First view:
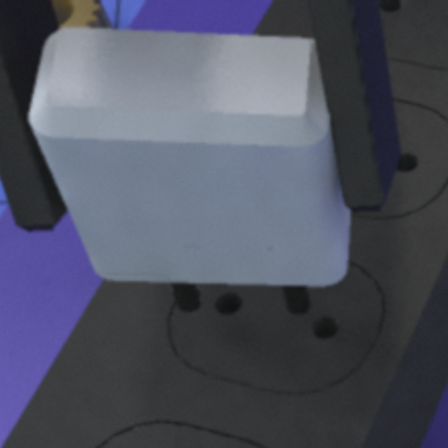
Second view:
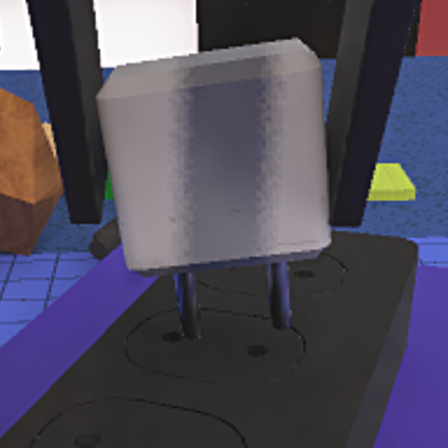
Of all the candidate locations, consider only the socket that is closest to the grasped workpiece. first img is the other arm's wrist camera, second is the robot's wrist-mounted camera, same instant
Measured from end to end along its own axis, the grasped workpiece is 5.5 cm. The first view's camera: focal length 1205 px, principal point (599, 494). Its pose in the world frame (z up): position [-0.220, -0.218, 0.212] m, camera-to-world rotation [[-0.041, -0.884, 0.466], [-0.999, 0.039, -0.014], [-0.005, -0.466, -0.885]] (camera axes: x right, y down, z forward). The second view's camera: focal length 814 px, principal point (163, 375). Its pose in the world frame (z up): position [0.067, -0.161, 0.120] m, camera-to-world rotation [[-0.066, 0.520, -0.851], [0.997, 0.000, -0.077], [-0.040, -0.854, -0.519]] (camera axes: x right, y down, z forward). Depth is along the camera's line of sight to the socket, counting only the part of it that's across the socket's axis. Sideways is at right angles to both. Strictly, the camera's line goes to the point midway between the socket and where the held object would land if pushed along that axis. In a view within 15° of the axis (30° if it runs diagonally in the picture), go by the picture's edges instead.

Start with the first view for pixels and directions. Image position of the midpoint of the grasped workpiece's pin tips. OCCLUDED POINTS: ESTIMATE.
(244, 305)

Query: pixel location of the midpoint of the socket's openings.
(276, 315)

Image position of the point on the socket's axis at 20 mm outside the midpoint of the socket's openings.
(247, 243)

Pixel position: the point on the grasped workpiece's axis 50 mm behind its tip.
(189, 99)

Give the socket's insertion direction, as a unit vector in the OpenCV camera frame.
[0.01, 0.47, 0.88]

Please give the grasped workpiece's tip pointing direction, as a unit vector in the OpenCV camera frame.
[-0.10, 0.45, 0.89]

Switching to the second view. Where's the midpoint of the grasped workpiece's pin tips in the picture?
(237, 330)

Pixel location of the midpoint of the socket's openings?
(213, 343)

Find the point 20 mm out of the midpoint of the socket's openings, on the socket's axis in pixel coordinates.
(213, 257)

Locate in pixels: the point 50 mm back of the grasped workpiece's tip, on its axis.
(208, 89)

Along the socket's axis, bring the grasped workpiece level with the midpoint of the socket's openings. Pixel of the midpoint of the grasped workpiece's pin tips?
(236, 343)

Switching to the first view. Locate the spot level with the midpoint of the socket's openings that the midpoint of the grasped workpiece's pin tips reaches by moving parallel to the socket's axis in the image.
(249, 315)

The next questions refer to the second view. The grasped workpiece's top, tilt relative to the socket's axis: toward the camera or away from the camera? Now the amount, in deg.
Away, 1°

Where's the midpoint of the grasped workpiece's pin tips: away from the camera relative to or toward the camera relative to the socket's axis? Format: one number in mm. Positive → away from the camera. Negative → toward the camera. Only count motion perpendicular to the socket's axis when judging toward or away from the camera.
-0.2

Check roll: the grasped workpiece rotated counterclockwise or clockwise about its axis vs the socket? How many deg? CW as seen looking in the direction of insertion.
Counterclockwise, 19°

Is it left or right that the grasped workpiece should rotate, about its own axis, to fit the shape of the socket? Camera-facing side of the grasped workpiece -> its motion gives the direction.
Left

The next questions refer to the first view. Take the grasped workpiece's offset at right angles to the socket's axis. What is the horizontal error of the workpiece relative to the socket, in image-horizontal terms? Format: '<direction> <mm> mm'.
left 4.5 mm

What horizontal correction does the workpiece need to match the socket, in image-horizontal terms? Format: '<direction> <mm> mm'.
right 4.5 mm
